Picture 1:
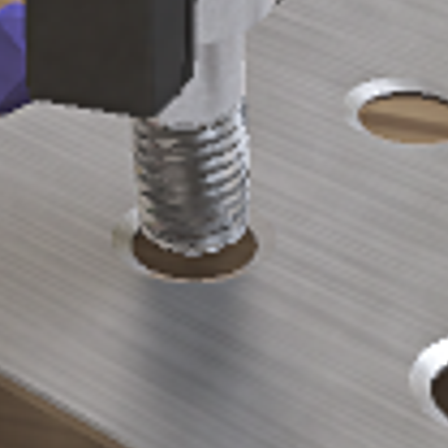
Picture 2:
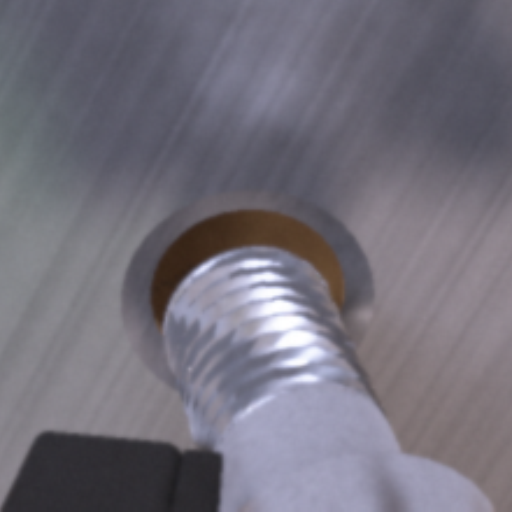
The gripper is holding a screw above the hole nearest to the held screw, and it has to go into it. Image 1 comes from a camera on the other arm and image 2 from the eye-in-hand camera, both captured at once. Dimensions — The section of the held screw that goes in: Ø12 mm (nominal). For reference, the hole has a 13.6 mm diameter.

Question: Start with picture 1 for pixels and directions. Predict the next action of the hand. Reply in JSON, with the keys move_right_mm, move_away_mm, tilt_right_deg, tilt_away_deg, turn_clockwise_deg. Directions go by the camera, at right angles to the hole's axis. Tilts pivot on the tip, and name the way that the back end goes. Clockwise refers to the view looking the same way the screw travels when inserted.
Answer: {"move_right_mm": 0.0, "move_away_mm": -0.2, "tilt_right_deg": 3, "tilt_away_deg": 9, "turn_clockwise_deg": 0}
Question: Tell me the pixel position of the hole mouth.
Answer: [194, 237]
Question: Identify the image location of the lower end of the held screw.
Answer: [194, 219]
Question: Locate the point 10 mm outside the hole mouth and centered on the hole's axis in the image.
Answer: [194, 154]
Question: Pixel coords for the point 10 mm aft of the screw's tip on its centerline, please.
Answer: [190, 144]
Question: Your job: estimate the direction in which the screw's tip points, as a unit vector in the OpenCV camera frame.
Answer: [-0.03, 0.73, 0.68]
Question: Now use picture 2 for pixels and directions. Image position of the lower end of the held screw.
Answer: [246, 317]
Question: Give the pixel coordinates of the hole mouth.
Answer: [248, 301]
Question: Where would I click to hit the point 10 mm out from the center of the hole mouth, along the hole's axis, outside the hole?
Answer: [254, 384]
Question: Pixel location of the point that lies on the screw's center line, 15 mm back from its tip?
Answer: [296, 448]
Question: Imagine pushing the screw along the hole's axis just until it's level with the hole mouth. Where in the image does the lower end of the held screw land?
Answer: [245, 301]
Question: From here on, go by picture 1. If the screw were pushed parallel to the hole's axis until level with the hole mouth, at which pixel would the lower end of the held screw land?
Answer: [194, 236]
